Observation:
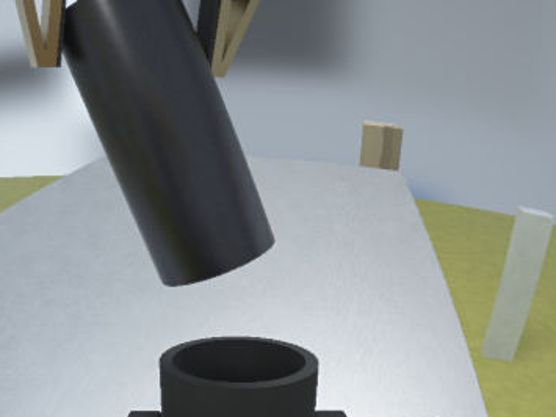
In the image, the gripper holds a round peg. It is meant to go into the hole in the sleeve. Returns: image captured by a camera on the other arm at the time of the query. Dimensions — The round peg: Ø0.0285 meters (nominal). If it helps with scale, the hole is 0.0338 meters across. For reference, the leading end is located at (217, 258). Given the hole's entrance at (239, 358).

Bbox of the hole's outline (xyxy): [172, 339, 305, 382]
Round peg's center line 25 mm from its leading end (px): (177, 159)
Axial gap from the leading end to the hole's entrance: 26 mm
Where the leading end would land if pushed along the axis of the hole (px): (217, 362)
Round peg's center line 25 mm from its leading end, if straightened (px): (217, 152)

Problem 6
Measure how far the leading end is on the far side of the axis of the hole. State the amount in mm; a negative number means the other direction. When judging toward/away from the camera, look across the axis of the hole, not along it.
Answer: -3

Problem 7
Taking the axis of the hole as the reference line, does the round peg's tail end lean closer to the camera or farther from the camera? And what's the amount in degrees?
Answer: 8° closer

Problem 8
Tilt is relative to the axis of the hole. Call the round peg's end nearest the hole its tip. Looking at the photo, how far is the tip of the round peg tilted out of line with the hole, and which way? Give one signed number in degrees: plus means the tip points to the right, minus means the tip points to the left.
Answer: 21°

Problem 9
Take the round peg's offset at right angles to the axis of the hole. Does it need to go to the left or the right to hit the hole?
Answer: right

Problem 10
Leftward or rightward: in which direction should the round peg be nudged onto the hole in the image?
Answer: Rightward
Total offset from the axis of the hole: 6 mm
